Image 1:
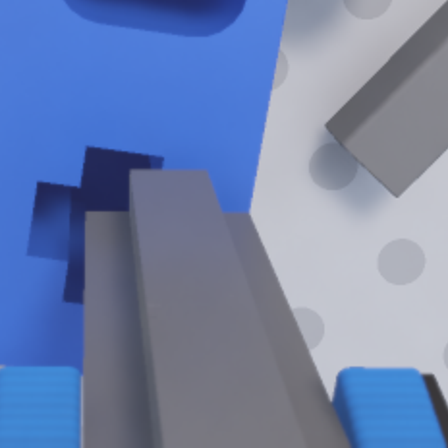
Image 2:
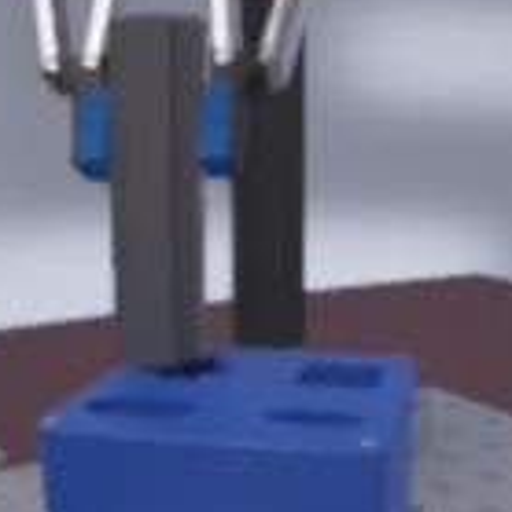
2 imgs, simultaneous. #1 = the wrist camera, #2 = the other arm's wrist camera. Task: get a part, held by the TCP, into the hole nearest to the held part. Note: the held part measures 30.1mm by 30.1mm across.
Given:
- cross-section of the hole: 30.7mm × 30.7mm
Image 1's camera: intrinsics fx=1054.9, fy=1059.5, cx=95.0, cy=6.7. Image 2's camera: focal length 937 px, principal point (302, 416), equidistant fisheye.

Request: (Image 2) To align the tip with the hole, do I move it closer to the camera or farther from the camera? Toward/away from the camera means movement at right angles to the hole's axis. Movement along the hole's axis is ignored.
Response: Closer
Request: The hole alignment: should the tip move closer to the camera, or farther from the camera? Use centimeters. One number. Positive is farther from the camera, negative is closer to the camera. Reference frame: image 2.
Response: -0.4
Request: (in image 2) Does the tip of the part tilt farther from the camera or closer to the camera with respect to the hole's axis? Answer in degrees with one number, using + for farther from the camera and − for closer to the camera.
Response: 0.1
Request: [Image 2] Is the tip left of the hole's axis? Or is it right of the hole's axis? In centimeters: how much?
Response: 0.9 cm left
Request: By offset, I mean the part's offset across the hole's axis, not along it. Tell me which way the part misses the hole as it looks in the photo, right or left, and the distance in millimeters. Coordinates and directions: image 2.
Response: Left, 9 millimeters
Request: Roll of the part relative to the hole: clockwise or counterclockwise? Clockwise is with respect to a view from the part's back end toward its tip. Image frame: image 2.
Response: Counterclockwise
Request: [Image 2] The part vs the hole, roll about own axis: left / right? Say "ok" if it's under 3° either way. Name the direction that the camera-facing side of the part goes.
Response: Right
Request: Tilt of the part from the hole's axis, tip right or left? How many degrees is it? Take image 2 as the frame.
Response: 0.4° left
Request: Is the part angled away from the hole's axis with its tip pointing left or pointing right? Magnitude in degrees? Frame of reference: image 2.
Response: 0.4° left
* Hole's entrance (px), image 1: (112, 229)
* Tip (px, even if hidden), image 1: (166, 246)
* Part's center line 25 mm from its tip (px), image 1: (177, 304)
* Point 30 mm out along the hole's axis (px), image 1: (117, 297)
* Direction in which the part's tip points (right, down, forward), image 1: [0.00, -0.15, 0.99]
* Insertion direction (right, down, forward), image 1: [-0.01, -0.15, 0.99]
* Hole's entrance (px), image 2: (188, 366)
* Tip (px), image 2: (161, 357)
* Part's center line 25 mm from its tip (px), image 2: (159, 287)
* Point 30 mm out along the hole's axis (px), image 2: (186, 282)
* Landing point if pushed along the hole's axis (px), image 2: (161, 365)
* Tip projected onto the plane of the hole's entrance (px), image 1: (165, 240)
